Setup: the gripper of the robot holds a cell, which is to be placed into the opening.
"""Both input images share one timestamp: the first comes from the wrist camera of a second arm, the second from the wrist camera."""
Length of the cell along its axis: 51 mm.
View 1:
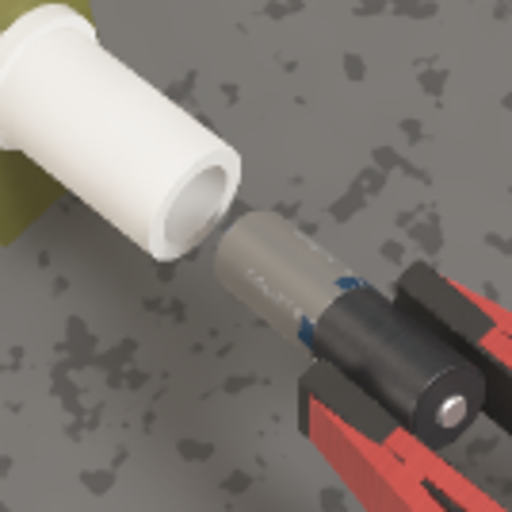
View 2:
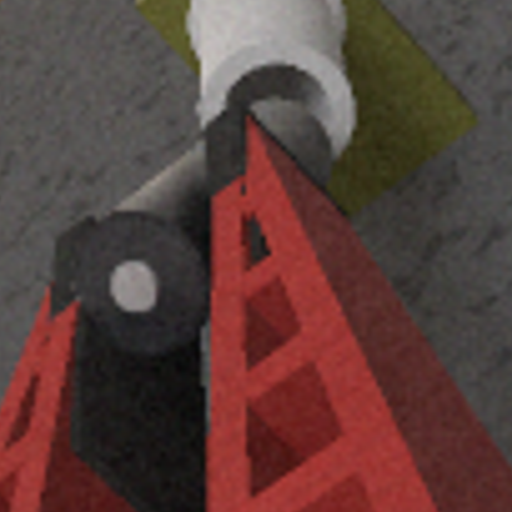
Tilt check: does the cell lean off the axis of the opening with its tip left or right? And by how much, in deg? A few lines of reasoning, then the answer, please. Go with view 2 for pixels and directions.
Tip at x=279, y=152
50 mm back along its center line: x=138, y=284
If it were straight, that would be at x=304, y=385
The difference has a component of 154.7 px left
At about 10.53 px/mm, that's 154.7 / 10.53 = 14.7 mm
Its back end leans asin(14.7 / 50) = 17° that way, so its tip points right
Answer: 17° right
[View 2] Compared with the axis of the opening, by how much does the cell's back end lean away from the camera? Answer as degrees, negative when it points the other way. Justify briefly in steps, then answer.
Tip at x=279, y=152
50 mm back along its center line: x=138, y=284
If it were straight, that would be at x=304, y=385
The difference has a component of 94.0 px towards the camera
At about 9.41 px/mm, that's 94.0 / 9.41 = 10.0 mm
Its back end leans asin(10.0 / 50) = 12° that way, so its tip points away from the camera
Answer: -12
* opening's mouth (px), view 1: x=195, y=205
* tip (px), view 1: x=250, y=249
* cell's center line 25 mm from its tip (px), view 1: x=344, y=325
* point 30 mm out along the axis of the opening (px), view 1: x=334, y=314
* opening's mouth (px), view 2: x=276, y=113
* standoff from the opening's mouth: 12.2 mm
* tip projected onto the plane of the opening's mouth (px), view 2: x=275, y=113
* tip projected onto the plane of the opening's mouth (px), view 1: x=195, y=205
